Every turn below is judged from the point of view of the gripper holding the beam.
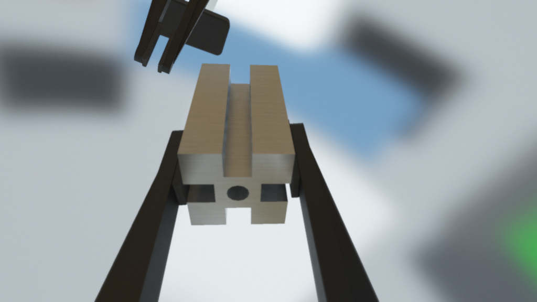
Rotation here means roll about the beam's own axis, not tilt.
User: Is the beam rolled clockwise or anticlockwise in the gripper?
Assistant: clockwise

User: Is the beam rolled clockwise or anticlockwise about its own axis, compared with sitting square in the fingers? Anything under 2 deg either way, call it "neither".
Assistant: clockwise
